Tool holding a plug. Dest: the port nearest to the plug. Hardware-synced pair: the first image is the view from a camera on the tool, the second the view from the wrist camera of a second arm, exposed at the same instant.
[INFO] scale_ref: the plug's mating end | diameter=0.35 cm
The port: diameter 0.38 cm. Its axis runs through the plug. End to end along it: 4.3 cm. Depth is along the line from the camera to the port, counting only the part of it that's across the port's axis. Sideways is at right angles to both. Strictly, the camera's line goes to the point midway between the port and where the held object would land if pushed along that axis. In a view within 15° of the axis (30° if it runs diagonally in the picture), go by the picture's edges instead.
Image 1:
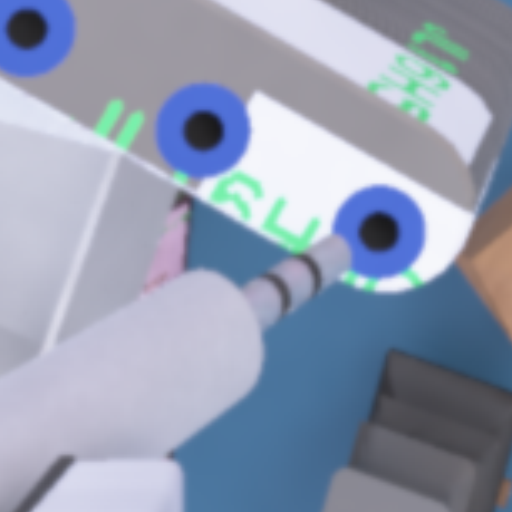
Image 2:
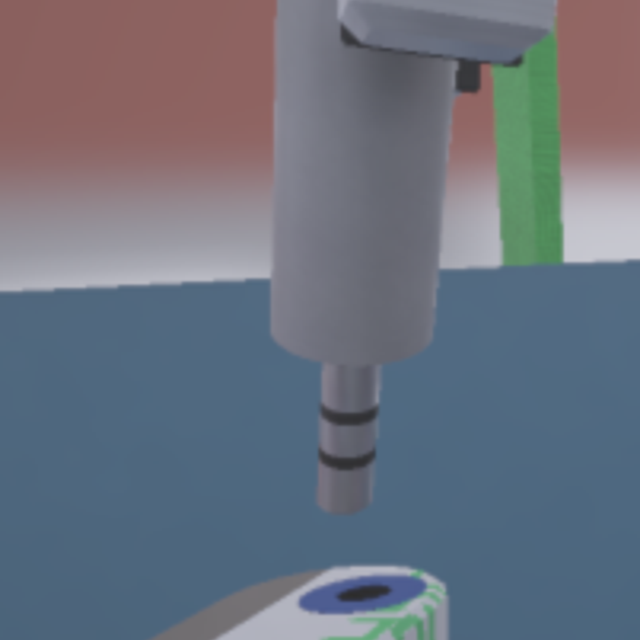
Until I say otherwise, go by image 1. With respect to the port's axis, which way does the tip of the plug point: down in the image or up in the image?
Up
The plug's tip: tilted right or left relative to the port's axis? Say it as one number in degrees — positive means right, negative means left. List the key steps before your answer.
Tip at (339, 252)
20 mm back along its center line: (141, 381)
If it were straight, that would be at (253, 379)
The difference has a component of 122.8 px left
At about 15.3 px/mm, that's 122.8 / 15.3 = 8.0 mm
Its rear end leans asin(8.0 / 20) = 24° that way, so its tip points right
Final answer: 24
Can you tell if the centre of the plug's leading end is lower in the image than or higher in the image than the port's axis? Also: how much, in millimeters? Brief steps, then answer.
Tip at (339, 252), port at (379, 232)
Gap along the axis ≈ 7.0 mm
Pushed straight in, it lands at (360, 219)
Its miss has a component of 12.8 px up in the image
Scale that way ≈ 11.2 px/mm
Offset = 12.8 / 11.2 = 1.1 mm
Final answer: Higher, 1.1 mm
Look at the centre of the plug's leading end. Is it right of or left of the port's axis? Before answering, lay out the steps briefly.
Tip at (339, 252), port at (379, 232)
Gap along the axis ≈ 7.0 mm
Pushed straight in, it lands at (360, 219)
Its miss has a component of 18.4 px left
Scale that way ≈ 11.22 px/mm
Offset = 18.4 / 11.22 = 1.6 mm
Final answer: Left
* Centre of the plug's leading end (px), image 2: (344, 505)
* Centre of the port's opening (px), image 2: (364, 593)
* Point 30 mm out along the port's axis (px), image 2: (348, 177)
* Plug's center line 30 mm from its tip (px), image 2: (367, 91)
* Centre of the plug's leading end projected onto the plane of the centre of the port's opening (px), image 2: (348, 603)
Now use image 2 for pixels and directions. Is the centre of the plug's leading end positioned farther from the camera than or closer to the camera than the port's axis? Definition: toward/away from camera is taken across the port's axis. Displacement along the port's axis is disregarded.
Closer
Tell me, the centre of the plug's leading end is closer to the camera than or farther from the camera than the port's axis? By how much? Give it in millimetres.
Closer, 1.7 mm
